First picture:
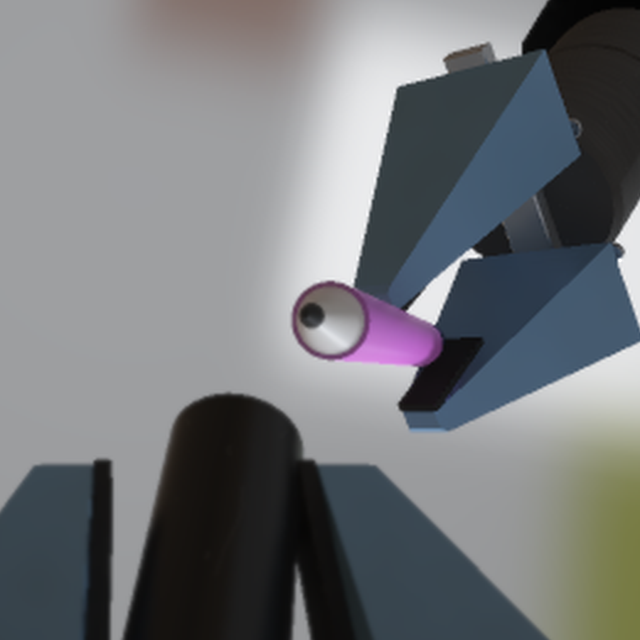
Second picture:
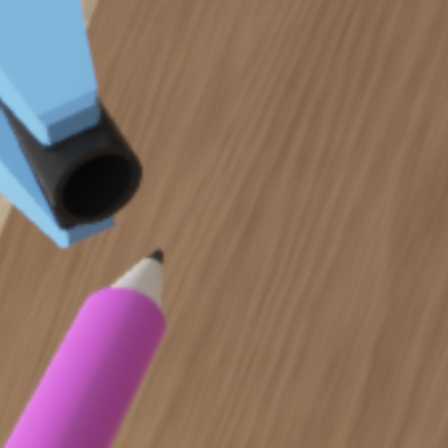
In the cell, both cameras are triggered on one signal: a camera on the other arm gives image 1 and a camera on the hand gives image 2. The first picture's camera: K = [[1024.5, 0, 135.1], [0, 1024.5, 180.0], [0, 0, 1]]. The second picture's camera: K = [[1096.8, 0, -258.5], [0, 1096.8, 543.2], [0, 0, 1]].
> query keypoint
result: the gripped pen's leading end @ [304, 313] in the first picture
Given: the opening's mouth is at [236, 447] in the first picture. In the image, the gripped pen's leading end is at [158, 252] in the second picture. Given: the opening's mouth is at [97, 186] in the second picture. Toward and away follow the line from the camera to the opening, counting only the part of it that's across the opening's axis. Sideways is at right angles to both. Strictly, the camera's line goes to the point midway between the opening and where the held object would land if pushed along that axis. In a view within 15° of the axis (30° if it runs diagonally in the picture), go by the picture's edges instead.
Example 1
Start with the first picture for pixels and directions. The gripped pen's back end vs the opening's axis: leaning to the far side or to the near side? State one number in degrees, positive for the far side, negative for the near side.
+35

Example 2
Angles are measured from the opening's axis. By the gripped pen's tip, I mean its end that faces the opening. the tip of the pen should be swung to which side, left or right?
right

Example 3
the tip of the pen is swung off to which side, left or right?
left

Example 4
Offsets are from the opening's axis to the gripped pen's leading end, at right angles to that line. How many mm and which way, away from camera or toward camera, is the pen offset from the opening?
1.2 mm toward the camera.

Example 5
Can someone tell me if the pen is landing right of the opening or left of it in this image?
It's landing right of it.

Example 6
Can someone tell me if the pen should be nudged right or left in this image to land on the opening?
It should be nudged left.
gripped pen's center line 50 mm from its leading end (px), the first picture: [370, 330]
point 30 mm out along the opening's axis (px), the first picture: [259, 288]
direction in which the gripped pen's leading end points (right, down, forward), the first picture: [-0.37, -0.17, -0.91]
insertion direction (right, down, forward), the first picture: [-0.18, 0.44, -0.88]
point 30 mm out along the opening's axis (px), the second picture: [174, 316]
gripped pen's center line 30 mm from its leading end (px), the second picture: [85, 394]
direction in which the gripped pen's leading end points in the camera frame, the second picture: [0.49, -0.70, 0.52]
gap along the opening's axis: 23.7 mm
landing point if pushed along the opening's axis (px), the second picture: [98, 152]
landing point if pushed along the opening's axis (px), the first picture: [295, 446]
